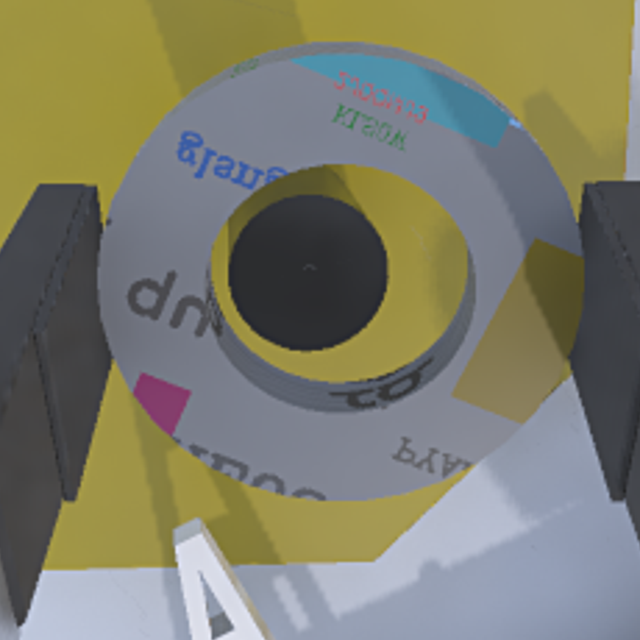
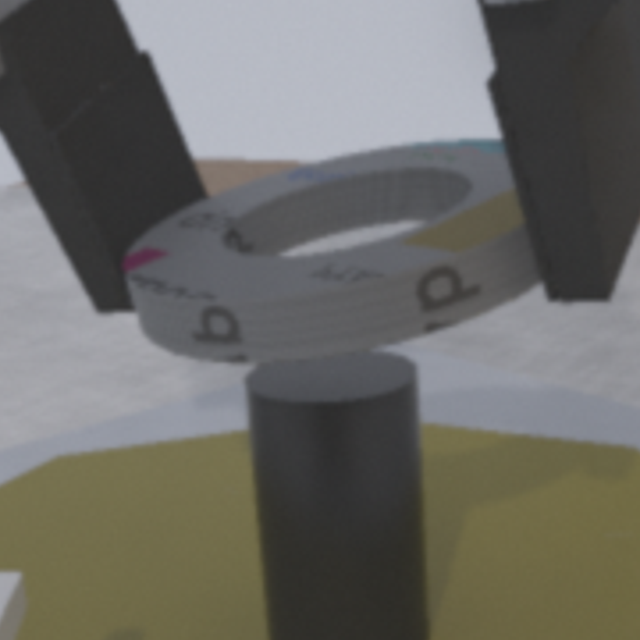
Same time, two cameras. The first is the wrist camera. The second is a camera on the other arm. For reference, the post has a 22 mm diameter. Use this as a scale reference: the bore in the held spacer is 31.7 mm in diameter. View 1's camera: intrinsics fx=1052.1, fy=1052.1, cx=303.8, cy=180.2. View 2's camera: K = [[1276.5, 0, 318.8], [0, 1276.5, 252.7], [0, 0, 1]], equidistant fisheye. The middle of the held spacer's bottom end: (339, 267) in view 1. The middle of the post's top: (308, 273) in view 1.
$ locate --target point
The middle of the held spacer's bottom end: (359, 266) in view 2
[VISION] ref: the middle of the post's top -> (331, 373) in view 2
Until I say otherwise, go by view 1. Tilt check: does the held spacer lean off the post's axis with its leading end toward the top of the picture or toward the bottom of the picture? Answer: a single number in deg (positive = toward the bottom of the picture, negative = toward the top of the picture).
-9

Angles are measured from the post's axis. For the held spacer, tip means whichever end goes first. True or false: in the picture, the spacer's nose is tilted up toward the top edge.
True

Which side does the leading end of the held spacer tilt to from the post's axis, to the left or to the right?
Right

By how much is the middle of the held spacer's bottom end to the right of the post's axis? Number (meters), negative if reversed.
+0.0028

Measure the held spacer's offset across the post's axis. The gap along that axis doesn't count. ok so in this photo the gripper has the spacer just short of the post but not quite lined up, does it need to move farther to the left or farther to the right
farther to the left

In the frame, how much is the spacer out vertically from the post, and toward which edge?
4.0 mm, toward the top edge

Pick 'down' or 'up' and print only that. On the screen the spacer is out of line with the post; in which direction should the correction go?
down
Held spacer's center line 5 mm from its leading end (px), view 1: (339, 284)
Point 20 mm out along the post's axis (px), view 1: (321, 315)
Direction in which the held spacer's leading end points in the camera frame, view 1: [0.02, -0.31, 0.95]
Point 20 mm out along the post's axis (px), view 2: (320, 217)
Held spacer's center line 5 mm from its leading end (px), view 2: (350, 228)
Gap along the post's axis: 0.0131 m
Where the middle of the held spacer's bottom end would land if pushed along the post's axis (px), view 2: (365, 366)
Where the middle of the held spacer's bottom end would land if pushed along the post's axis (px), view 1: (329, 244)

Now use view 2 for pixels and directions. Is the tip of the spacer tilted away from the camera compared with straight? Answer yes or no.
yes

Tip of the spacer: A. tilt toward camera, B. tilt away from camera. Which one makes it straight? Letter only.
A
